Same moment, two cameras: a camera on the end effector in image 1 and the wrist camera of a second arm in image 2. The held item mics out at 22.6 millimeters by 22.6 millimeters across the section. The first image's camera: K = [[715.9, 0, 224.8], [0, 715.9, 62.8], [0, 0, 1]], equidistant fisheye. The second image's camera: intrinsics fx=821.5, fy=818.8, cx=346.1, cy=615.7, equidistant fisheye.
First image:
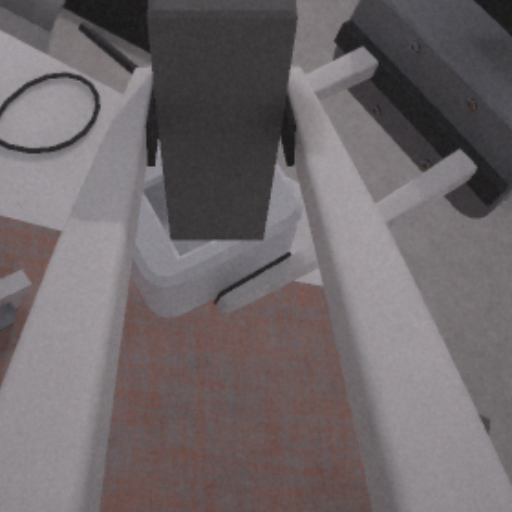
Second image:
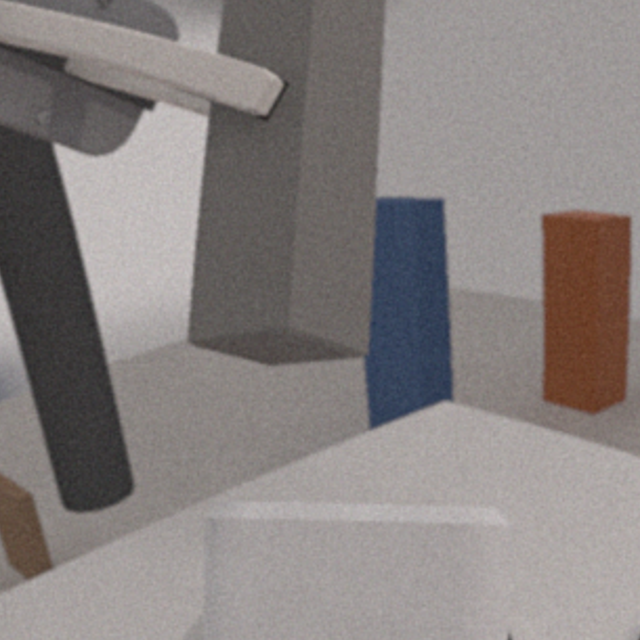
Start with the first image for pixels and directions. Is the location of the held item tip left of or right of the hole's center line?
right
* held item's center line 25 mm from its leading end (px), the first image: (217,150)
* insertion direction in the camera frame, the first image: [-0.04, 0.60, 0.80]
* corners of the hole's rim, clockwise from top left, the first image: (142,188), (213,155), (253,218), (180,254)
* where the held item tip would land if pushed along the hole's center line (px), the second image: (274,504)

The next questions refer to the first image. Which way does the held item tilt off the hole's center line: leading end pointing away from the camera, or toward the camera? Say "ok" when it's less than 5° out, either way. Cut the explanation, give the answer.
ok

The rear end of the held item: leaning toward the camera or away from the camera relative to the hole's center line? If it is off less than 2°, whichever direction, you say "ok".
ok

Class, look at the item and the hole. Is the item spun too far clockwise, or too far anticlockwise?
clockwise

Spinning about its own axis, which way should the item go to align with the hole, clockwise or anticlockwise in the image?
It should go anticlockwise.

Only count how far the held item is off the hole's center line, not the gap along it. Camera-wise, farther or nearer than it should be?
Nearer

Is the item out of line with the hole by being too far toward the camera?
Yes
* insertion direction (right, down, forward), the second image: [-0.02, 0.99, 0.12]
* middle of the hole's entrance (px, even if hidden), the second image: (349,506)
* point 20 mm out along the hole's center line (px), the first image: (197,171)
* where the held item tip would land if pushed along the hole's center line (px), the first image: (213,242)
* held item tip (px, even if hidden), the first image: (216,201)
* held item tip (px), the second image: (278,351)
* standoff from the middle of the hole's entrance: 27.2 mm

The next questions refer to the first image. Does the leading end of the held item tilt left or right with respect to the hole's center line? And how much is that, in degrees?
right, 1°
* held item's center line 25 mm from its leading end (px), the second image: (287,219)
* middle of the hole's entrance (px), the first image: (197,203)

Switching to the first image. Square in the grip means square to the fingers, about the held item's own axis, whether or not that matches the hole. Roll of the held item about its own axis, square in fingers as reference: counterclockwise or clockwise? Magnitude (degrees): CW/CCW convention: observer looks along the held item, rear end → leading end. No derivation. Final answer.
0°
